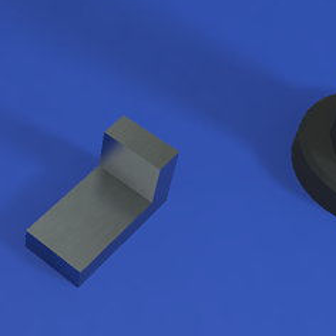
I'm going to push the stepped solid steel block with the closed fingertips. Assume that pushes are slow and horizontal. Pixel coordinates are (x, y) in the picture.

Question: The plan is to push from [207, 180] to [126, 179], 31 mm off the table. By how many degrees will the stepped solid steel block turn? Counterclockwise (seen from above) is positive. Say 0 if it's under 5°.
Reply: 27
